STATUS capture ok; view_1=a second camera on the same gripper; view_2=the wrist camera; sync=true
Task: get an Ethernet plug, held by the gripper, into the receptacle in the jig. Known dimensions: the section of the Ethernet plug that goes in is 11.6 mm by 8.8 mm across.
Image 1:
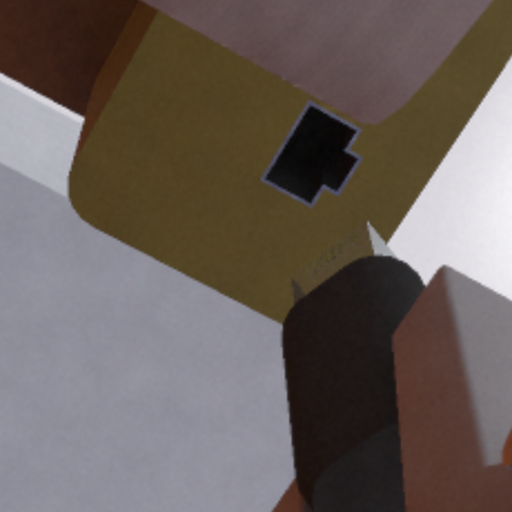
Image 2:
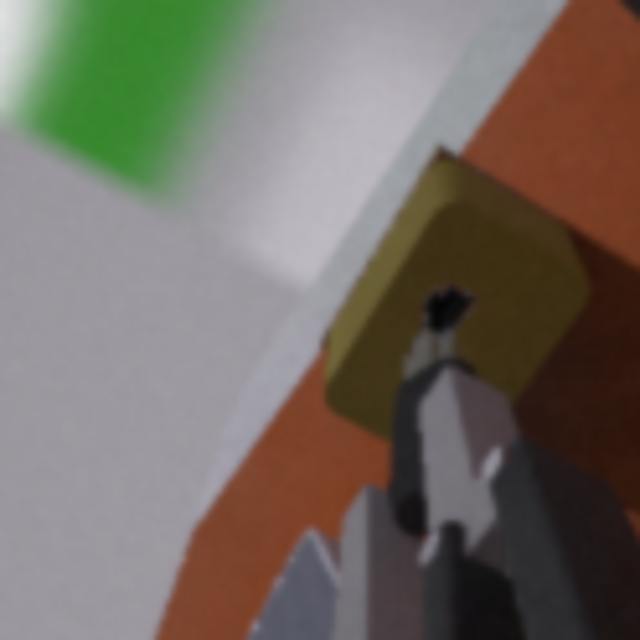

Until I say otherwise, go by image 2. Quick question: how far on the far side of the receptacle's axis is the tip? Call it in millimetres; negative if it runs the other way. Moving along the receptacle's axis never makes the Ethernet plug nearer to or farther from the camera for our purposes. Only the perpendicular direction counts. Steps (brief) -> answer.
Image 2: tip at (437, 353), receptacle at (448, 311)
Image 1: tip at (344, 267), receptacle at (310, 154)
Let g be the gap along the axis, d the offset away from image 2's camera, and s the offset to the right in image 2
s ≈ -3.7 mm
In image 2 it looks 8.2 mm out along the axis: 0.4 g + 0.92 d + 0.02 s = 8.2
In image 1 it looks 13.6 mm out along the axis: 0.38 g - 0.91 d + 0.15 s = 13.6
Solving: g = 28.8 mm, d = -3.5 mm
Final answer: -3.5

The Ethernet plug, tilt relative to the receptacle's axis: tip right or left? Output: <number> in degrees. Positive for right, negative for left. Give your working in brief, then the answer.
Tip at (437, 353)
10 mm back along its center line: (436, 377)
If it were straight, that would be at (439, 374)
The difference has a component of 3.2 px left
At about 4.88 px/mm, that's 3.2 / 4.88 = 0.7 mm
Its back end leans asin(0.7 / 10) = 4° that way, so its tip points right
Final answer: 4

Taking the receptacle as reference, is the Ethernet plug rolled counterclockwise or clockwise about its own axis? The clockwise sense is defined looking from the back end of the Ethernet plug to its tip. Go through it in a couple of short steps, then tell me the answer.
Across its tip, its midline runs from (415, 367) to (459, 339)
Matched to the receptacle, that would run from (423, 373) to (452, 332)
So it's rolled about 22° clockwise
Final answer: clockwise

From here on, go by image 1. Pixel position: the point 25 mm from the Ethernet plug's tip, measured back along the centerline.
(361, 353)

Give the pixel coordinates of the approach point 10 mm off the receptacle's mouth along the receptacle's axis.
(310, 184)

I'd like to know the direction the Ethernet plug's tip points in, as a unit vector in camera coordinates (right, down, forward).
[-0.06, -0.47, 0.88]

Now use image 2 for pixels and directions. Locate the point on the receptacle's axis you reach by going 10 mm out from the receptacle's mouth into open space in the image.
(451, 329)

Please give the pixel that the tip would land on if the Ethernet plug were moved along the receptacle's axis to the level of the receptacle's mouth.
(431, 300)

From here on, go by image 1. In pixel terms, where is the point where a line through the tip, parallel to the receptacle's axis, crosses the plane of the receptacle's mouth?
(341, 173)

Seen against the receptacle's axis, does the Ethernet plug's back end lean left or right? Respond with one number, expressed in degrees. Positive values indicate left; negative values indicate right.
-3
